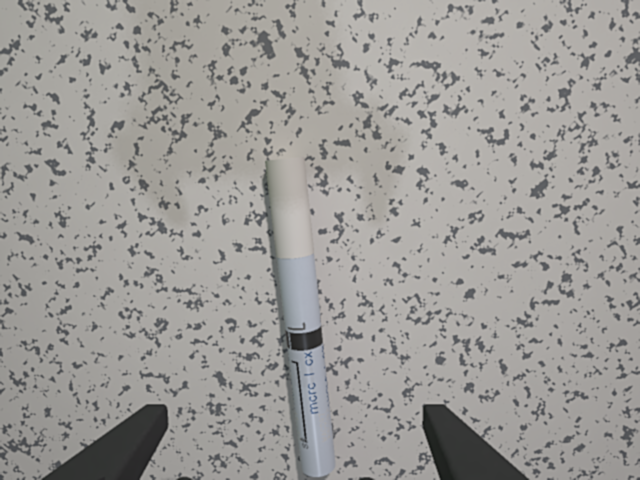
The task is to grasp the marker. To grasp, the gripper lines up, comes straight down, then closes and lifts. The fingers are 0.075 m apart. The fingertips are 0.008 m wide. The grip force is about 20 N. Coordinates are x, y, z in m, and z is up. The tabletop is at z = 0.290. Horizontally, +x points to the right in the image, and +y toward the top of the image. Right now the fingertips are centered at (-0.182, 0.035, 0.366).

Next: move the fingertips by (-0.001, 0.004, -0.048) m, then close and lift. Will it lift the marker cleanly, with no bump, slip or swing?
No

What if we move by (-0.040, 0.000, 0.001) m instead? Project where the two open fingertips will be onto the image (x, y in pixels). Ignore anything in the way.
(33, 416) and (287, 416)

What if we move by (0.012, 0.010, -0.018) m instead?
(221, 359) and (449, 358)
